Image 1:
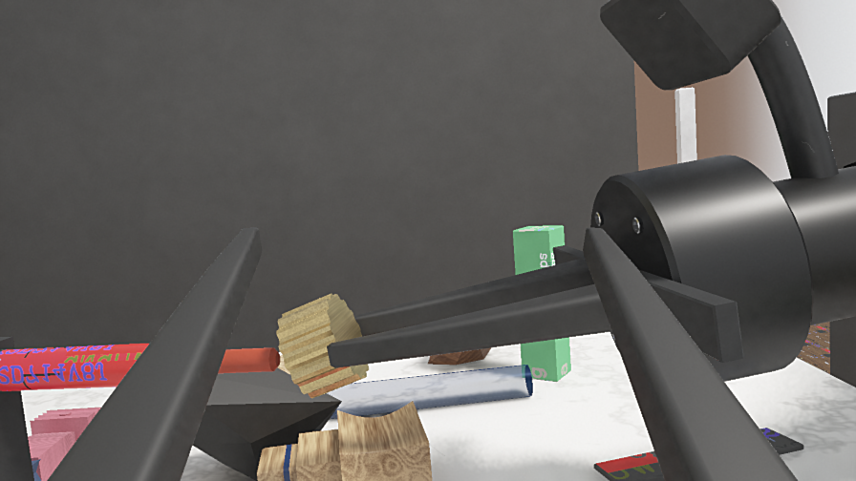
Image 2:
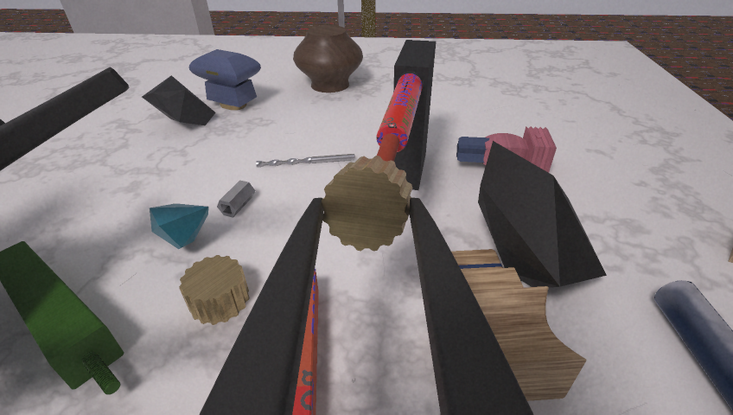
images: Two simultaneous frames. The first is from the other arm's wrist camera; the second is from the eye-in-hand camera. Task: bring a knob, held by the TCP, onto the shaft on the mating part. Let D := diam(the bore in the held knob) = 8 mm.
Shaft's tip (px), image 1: (278, 359)
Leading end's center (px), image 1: (300, 355)
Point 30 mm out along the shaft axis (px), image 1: (368, 355)
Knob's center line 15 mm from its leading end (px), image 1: (341, 338)
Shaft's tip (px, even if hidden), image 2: (376, 185)
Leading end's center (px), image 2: (373, 194)
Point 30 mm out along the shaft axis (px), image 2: (358, 237)
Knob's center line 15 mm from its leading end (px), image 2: (364, 208)
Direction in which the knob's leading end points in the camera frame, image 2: [0.20, -0.32, 0.93]
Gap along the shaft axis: 7.6 mm
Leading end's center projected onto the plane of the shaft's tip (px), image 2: (377, 183)
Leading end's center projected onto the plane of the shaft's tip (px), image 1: (278, 355)
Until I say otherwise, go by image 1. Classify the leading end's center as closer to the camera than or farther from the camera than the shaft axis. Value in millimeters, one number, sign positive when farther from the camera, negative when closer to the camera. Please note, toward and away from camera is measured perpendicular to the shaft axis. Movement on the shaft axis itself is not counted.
0.1
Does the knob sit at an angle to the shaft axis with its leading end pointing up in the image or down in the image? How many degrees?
Down, 19°
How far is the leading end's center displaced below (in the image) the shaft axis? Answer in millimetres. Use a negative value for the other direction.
-1.1
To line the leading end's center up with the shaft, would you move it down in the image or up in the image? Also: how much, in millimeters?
Down, 1.1 mm
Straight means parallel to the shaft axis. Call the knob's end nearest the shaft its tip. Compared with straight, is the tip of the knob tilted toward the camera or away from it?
The tip is tilted 5° away from the camera.
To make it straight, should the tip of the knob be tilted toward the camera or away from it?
The tip should be tilted 5° toward the camera.
